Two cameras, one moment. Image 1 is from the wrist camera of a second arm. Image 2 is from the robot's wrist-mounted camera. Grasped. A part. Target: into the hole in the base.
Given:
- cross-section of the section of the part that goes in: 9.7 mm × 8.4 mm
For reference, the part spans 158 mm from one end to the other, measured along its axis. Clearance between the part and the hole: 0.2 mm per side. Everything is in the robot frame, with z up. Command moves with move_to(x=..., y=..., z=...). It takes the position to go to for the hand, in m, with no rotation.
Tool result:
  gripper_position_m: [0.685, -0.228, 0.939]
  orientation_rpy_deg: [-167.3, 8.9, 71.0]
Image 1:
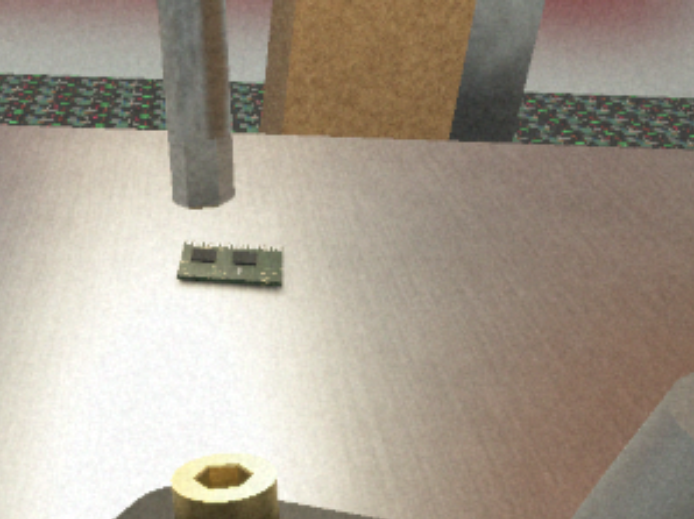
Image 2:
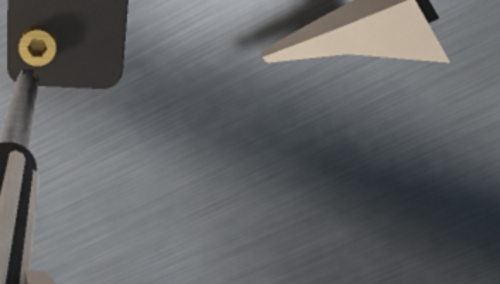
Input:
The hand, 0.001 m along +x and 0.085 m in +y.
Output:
move_to(x=0.686, y=-0.143, z=0.939)
